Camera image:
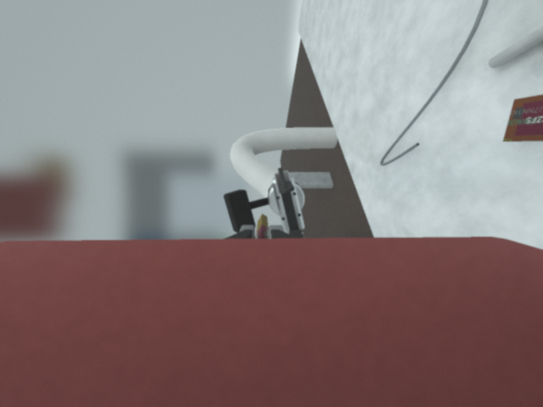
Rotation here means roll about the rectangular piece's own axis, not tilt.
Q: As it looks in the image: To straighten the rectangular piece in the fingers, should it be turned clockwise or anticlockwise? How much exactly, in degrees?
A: Anticlockwise, 29.4°
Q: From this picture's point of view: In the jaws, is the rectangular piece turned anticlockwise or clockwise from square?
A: Clockwise
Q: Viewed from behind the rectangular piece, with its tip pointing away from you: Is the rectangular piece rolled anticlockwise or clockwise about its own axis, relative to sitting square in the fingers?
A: Clockwise
